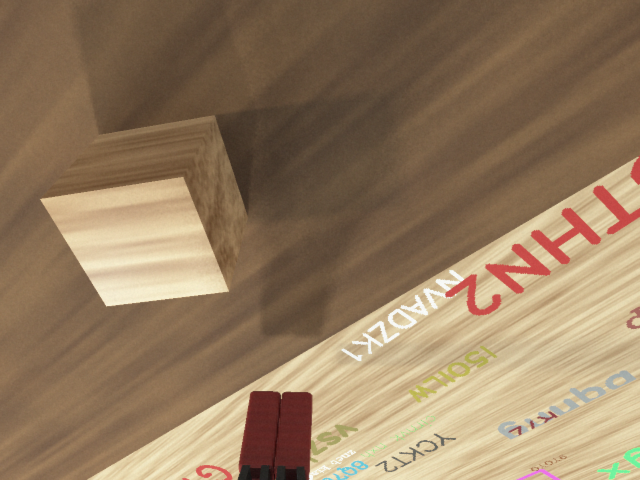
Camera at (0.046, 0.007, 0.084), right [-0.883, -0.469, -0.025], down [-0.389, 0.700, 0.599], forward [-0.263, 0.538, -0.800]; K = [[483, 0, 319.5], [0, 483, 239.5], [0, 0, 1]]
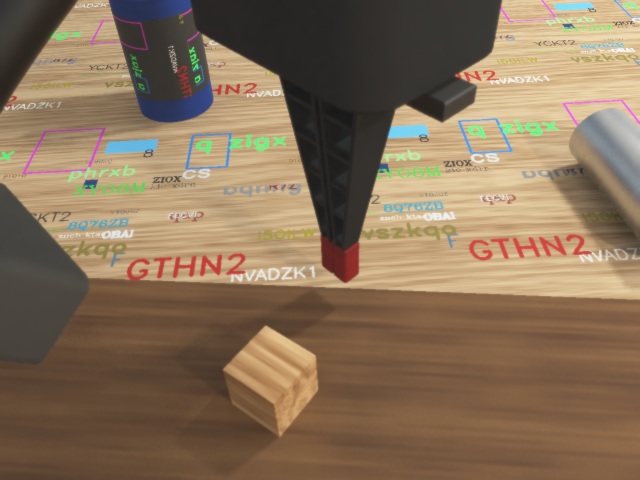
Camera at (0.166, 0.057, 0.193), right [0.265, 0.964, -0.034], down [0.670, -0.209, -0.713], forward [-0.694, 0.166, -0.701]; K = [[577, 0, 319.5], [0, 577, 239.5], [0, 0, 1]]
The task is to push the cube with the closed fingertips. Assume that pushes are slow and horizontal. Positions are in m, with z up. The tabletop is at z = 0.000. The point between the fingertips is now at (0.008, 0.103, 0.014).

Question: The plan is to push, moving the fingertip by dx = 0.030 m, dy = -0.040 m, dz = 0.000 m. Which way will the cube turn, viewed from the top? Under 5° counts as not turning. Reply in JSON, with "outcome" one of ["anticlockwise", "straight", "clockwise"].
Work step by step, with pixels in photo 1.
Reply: The push goes from (281, 401) to (226, 236).
In photo 1, it goes mostly up.
The center of mass is at (161, 209). Projected to the push's height, it's at (157, 216).
The push's line passes right of the center of mass.
Pushing up, right of the center of mass, turns it counterclockwise.
Answer: {"outcome": "anticlockwise"}
